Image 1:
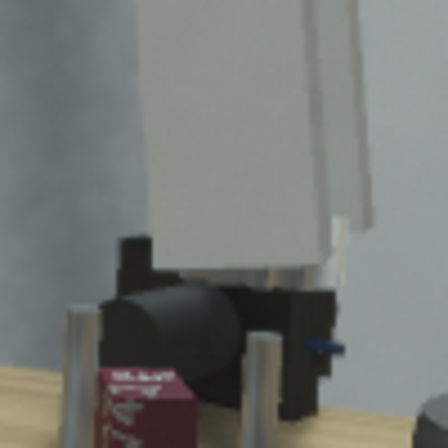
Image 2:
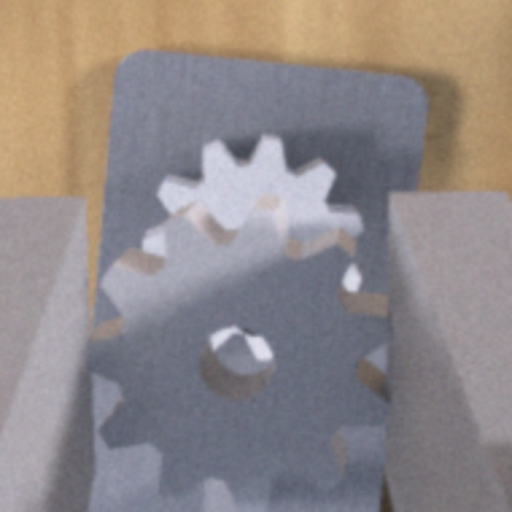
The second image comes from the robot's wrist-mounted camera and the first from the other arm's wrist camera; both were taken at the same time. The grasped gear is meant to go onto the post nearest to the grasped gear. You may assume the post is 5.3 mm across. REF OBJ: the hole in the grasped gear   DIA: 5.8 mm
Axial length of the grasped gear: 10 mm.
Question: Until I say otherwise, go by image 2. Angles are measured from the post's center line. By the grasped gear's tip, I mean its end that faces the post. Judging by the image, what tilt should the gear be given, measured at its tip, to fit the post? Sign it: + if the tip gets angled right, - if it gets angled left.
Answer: -5°

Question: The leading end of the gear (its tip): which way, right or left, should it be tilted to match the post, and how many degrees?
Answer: Left, 5°

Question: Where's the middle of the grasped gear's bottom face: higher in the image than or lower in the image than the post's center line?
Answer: lower

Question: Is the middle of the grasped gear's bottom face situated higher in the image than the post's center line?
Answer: no

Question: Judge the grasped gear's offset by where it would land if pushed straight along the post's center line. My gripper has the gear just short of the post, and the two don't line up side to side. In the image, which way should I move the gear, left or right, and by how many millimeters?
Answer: Right, 1.1 mm

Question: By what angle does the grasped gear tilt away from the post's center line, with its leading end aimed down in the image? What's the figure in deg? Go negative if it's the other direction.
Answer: -1

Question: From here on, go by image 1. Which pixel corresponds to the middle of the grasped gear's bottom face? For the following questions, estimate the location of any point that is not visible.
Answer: (259, 280)

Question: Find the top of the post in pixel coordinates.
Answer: (264, 335)

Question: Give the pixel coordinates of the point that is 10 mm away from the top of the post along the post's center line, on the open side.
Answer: (269, 267)

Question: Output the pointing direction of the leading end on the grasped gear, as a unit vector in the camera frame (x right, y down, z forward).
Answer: [-0.07, 0.99, -0.09]

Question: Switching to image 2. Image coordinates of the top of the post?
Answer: (258, 307)

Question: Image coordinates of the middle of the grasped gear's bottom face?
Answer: (246, 340)

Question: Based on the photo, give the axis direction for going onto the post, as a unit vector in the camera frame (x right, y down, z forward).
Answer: [0.02, -0.16, 0.99]

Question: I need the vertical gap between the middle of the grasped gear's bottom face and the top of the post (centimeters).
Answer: 0.77 cm

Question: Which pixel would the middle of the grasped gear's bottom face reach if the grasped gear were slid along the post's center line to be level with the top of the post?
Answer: (246, 325)

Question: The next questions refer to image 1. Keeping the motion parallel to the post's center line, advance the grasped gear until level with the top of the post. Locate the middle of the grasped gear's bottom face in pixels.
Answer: (256, 333)
